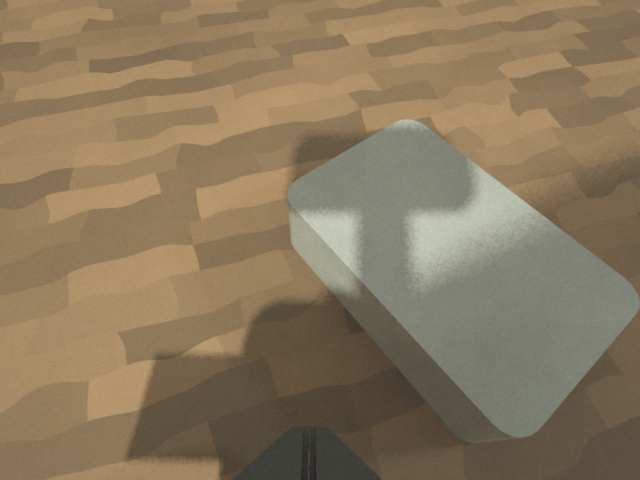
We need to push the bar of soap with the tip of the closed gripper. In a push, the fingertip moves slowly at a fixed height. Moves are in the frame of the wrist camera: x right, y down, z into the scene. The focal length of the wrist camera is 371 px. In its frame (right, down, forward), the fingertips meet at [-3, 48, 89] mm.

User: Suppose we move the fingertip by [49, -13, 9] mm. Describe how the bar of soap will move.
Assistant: It slides, and turns counterclockwise by about 20° (seen from above).
